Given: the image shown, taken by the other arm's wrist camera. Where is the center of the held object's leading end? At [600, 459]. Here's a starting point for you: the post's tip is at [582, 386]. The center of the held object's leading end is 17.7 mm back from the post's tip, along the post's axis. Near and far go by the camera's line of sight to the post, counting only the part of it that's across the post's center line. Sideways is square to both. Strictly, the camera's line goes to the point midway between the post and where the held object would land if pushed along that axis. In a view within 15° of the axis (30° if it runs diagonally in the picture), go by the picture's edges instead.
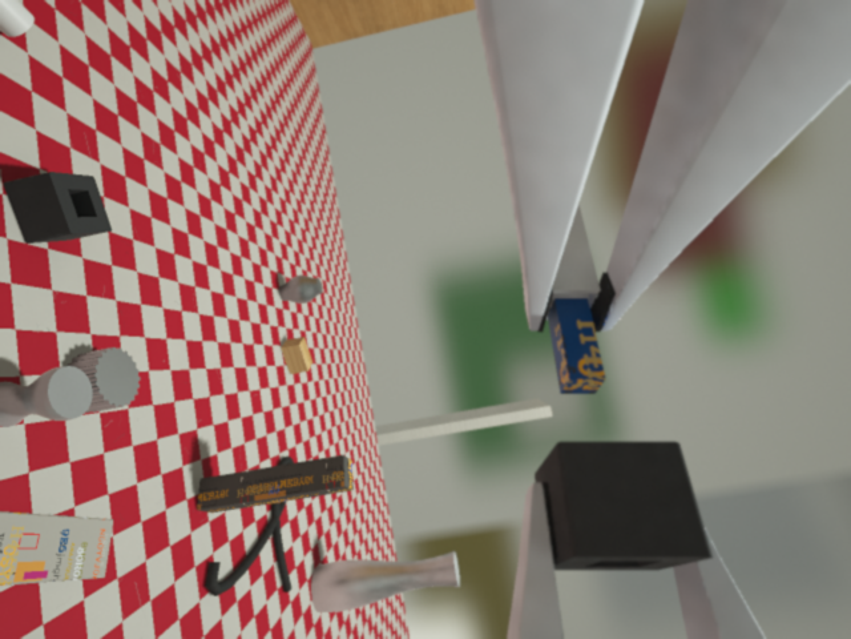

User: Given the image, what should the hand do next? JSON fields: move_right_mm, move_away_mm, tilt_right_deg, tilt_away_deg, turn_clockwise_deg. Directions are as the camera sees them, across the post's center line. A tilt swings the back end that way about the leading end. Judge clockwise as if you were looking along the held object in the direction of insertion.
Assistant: {"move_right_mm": -0.8, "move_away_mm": -0.3, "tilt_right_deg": 0, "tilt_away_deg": 0, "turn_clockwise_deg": 0}
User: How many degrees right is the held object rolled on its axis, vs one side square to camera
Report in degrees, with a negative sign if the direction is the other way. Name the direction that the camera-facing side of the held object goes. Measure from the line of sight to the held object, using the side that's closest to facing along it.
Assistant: 20.2
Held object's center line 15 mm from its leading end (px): [614, 531]
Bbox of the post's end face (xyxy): [560, 379, 605, 394]
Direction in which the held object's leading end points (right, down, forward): [0.00, -0.84, 0.54]
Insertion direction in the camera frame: [0.00, -0.84, 0.54]
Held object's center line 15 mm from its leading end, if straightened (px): [614, 531]
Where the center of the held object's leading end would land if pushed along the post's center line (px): [585, 386]
